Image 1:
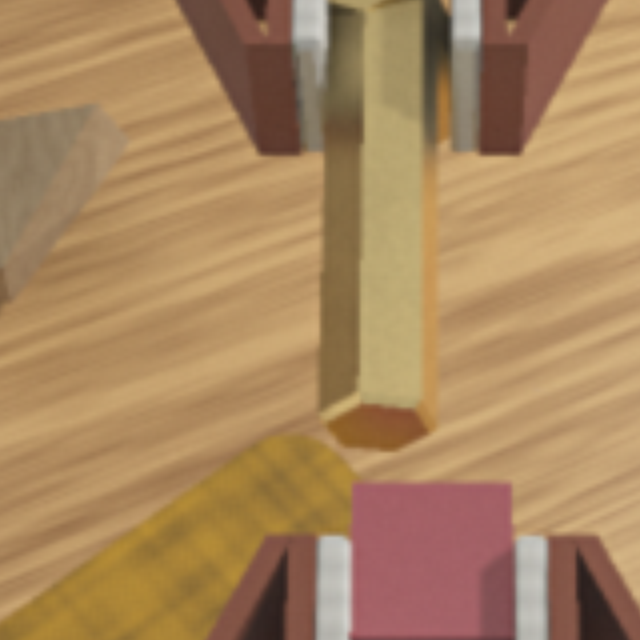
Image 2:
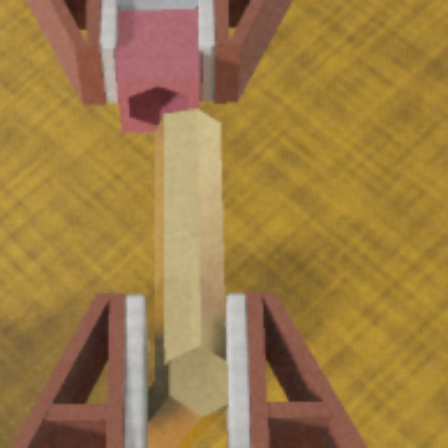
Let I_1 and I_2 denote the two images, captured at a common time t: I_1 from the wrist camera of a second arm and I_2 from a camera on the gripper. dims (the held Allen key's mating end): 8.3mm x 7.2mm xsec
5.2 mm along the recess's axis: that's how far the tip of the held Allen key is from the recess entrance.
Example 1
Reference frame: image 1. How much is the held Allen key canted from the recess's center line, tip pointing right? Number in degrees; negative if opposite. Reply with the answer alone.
0.0

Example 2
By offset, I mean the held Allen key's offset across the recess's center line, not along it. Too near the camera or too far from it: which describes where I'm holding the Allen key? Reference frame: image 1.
Too near the camera.

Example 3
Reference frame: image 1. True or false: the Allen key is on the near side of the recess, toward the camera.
True

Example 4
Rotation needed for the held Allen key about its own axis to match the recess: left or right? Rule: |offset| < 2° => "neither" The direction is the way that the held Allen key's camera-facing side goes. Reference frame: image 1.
Right

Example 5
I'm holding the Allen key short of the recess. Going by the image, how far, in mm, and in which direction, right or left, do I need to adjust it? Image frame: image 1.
4 mm, right
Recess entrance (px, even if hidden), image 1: [432, 521]
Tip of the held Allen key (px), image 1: [378, 428]
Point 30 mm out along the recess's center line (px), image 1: [432, 156]
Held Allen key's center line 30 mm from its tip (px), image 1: [382, 67]
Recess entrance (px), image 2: [159, 107]
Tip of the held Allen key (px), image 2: [187, 124]
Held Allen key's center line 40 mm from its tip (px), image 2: [191, 428]
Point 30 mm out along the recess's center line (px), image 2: [159, 317]
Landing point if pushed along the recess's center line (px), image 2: [186, 90]
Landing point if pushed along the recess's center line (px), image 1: [377, 497]

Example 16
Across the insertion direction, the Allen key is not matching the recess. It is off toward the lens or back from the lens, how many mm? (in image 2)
Toward the lens, 4 mm.

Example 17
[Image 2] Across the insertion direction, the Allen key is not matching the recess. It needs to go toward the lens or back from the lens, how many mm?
Back from the lens, 4 mm.
